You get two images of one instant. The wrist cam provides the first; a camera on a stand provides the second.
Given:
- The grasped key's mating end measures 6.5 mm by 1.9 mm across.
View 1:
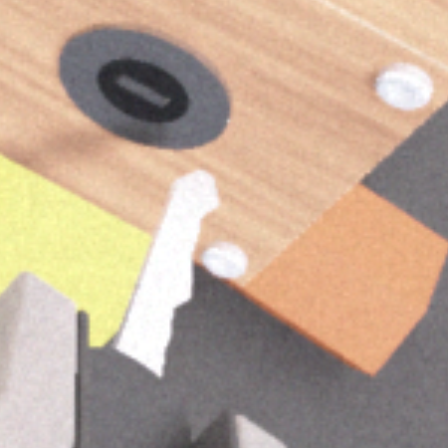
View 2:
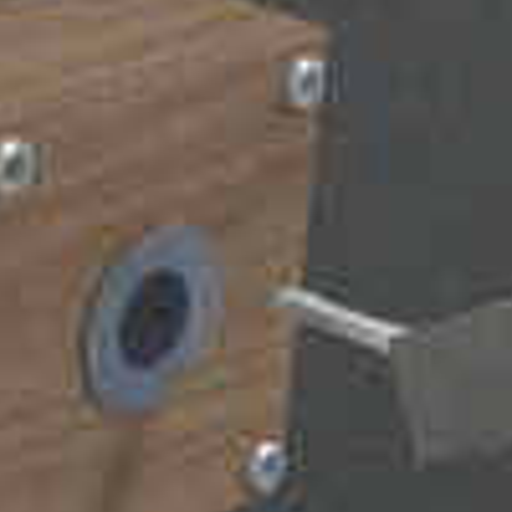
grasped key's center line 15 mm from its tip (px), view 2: [380, 334]
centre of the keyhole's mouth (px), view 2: [154, 319]
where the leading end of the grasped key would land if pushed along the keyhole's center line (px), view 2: [213, 270]
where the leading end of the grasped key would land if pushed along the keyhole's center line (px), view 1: [224, 115]
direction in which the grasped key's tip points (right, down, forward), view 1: [0.36, -0.66, 0.66]
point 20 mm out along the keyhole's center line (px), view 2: [289, 372]
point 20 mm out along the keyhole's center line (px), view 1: [93, 214]
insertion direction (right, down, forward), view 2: [-0.88, -0.33, 0.35]
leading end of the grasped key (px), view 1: [203, 176]
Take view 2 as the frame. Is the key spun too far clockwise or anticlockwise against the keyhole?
clockwise
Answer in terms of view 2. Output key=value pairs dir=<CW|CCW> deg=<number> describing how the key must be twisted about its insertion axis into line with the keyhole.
dir=CCW deg=11
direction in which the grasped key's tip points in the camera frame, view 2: [-0.88, -0.32, 0.36]
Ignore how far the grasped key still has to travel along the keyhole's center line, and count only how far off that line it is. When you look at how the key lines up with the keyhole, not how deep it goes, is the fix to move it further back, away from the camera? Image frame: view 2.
No
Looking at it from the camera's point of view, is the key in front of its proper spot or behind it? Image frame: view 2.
behind
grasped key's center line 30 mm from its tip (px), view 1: [129, 386]
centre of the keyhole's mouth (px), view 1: [142, 91]
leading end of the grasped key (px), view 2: [279, 295]
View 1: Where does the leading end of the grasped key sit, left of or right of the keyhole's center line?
right
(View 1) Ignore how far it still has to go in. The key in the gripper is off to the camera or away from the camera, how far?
To the camera, 2 mm.
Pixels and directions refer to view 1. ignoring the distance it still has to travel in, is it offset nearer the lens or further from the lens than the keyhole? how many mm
nearer the lens, 2 mm
